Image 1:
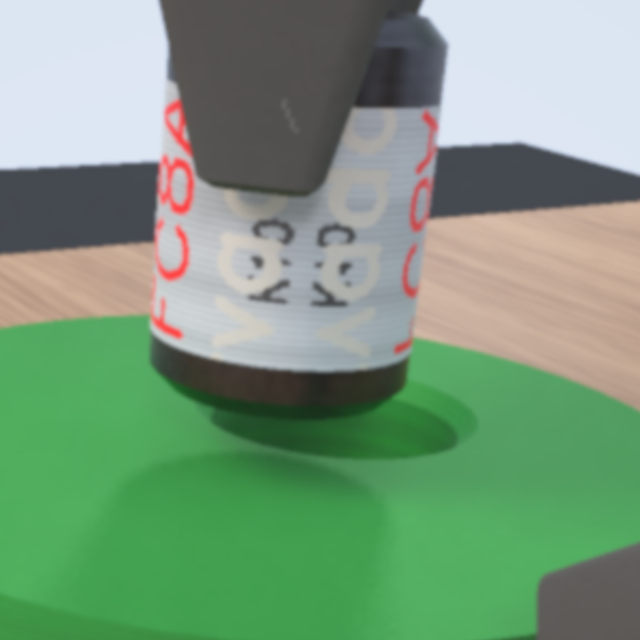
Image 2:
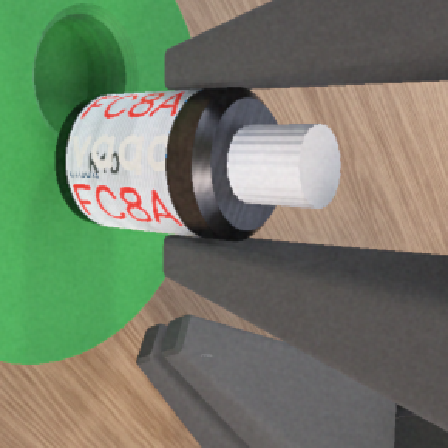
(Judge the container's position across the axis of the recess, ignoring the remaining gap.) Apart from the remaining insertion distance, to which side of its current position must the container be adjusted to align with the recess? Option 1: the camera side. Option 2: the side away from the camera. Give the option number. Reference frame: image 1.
2
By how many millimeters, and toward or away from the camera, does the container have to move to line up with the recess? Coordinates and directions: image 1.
16 mm away from the camera.
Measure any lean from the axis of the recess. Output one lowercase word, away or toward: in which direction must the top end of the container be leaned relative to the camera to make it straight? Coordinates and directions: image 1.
toward
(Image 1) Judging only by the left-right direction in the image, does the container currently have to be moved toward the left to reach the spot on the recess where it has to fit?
No
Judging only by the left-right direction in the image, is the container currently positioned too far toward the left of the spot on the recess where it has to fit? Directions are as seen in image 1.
Yes
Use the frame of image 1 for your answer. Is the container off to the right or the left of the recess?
It's off to the left.
